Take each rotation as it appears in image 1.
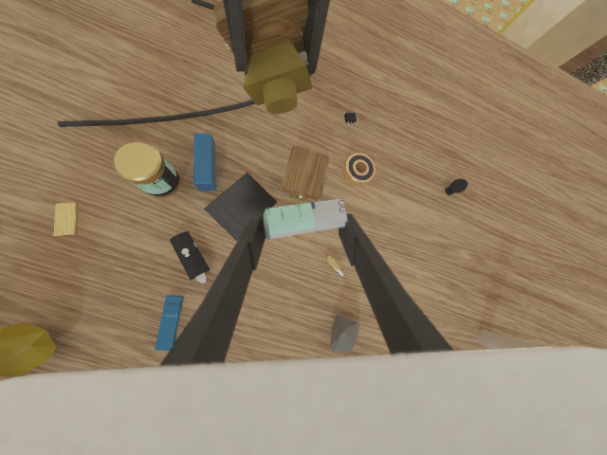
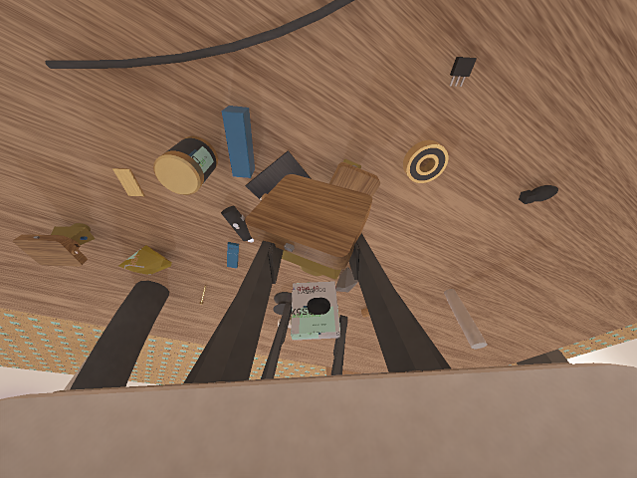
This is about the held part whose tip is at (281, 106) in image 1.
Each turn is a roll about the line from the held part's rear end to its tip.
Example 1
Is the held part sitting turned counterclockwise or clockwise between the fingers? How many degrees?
Counterclockwise, 27°
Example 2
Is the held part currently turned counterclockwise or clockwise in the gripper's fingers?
Counterclockwise
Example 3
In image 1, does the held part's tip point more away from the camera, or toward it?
Toward
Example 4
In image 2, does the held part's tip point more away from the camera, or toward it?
Away
